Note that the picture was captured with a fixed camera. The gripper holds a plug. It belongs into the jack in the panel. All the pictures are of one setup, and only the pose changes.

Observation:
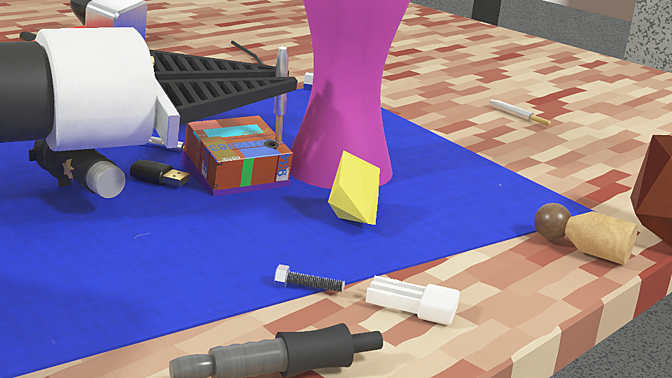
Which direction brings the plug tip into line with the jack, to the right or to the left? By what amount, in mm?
left, 3.8 mm

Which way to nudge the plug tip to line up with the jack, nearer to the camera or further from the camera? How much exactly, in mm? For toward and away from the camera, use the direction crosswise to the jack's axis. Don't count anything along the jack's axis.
nearer, 2.0 mm

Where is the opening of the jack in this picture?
x=271, y=144

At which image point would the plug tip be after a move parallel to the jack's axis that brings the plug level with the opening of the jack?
x=278, y=143

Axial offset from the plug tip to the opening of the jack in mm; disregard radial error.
2.2 mm

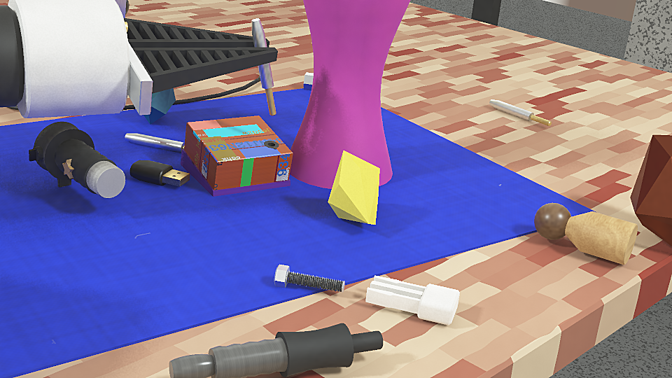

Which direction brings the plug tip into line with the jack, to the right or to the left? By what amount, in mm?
right, 1.6 mm

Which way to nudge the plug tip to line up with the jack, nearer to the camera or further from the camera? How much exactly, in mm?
nearer, 0.8 mm

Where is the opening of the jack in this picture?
x=271, y=144

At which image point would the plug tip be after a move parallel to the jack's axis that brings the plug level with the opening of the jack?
x=268, y=143

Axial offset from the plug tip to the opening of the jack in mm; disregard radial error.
19.5 mm

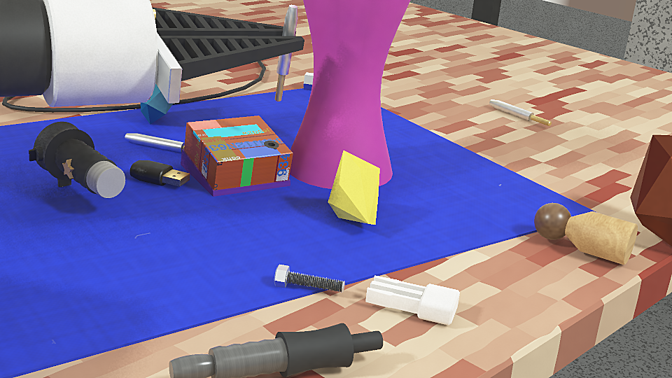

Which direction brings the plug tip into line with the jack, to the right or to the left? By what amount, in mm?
0.0 mm

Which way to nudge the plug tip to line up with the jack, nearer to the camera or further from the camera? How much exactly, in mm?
0.0 mm

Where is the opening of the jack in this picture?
x=271, y=144

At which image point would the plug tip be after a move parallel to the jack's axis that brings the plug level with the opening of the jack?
x=271, y=144

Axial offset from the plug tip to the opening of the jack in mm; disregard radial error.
29.5 mm

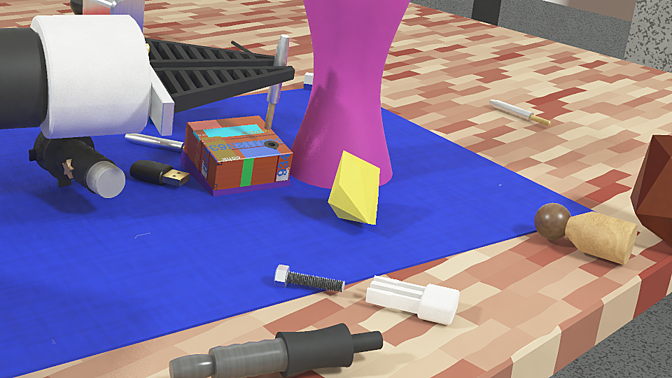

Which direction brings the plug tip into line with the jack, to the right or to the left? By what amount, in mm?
right, 3.8 mm

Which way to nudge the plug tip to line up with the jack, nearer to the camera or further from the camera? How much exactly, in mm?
nearer, 0.6 mm

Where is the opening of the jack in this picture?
x=271, y=144

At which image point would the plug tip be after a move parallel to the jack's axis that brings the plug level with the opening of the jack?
x=265, y=143

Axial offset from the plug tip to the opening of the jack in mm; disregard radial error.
9.8 mm

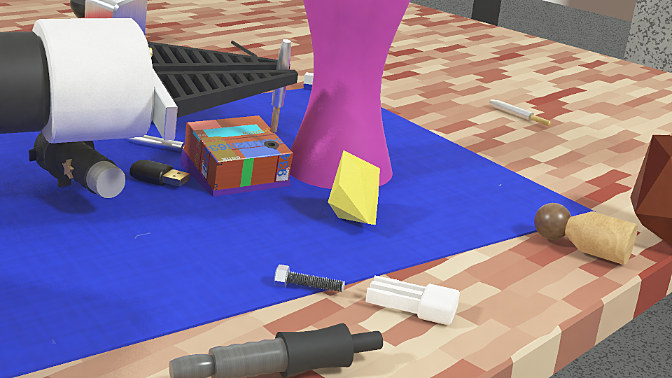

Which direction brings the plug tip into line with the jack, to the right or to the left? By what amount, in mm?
0.0 mm

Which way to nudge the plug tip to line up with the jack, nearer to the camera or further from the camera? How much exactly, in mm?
0.0 mm

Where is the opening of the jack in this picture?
x=271, y=144

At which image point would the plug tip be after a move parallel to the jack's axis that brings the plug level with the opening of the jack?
x=271, y=144

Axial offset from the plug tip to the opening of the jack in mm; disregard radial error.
8.7 mm

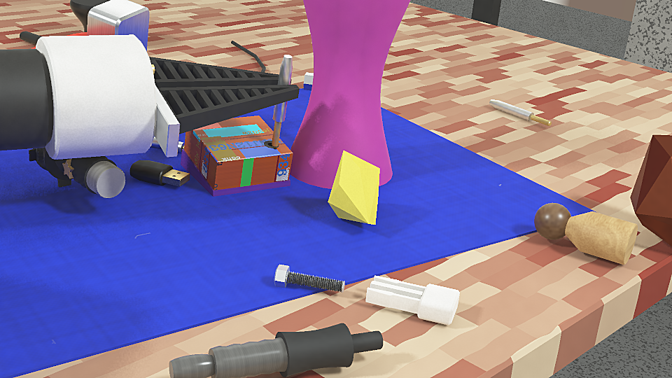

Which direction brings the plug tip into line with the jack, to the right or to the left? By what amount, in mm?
left, 2.0 mm

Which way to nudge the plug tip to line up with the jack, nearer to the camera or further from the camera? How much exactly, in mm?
further, 1.3 mm

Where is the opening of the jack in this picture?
x=271, y=144

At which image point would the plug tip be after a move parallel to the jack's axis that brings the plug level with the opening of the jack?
x=274, y=146

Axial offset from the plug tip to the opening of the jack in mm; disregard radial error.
0.2 mm
